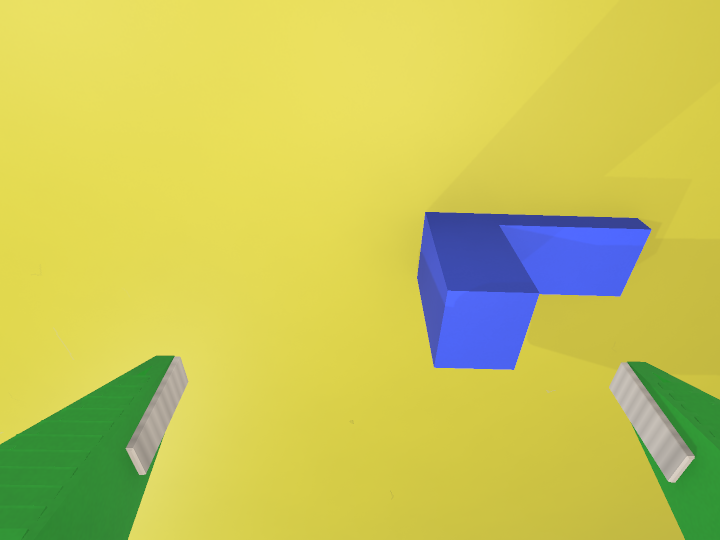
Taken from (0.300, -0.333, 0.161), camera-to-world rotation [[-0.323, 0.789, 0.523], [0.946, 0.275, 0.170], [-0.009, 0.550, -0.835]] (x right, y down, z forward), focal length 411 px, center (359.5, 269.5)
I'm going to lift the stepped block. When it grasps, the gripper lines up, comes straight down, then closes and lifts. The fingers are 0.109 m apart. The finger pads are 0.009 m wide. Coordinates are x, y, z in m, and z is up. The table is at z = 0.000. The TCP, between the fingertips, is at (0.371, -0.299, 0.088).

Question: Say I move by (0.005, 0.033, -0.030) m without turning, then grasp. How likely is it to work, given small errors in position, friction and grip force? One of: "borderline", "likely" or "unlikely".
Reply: borderline

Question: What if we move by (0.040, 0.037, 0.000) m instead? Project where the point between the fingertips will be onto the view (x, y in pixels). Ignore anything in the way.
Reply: (460, 480)
